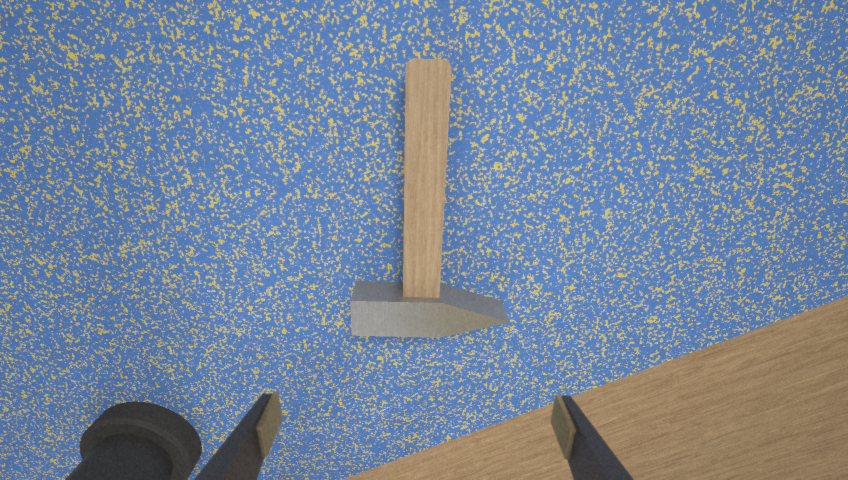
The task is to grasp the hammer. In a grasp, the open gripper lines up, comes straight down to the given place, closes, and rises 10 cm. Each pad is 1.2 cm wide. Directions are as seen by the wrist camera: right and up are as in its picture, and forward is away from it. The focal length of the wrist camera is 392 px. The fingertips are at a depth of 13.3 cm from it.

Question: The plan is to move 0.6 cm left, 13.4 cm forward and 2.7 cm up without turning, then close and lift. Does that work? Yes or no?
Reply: Yes

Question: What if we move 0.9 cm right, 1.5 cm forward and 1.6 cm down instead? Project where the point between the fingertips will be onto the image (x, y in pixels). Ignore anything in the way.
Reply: [441, 431]

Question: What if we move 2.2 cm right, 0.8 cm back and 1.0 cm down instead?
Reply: [487, 448]

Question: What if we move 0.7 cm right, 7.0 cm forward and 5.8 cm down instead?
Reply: [432, 460]

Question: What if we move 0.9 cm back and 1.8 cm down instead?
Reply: [416, 475]

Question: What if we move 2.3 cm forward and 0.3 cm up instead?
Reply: [418, 373]

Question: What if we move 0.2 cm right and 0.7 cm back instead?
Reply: [423, 415]

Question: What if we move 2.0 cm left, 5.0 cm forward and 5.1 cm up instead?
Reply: [375, 251]

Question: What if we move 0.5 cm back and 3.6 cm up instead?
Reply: [416, 302]
